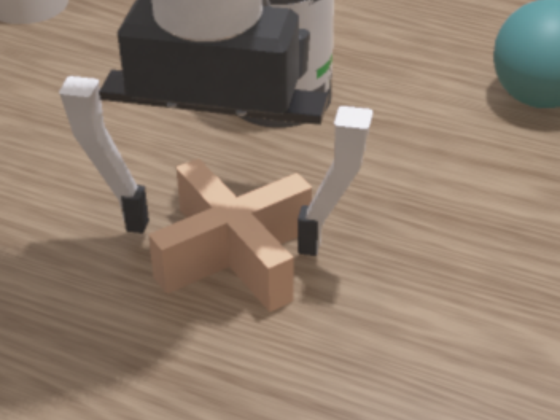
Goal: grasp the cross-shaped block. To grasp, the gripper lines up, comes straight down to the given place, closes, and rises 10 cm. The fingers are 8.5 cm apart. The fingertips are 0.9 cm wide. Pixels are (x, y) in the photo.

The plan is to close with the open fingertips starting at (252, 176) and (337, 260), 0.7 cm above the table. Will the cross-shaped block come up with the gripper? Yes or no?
Yes
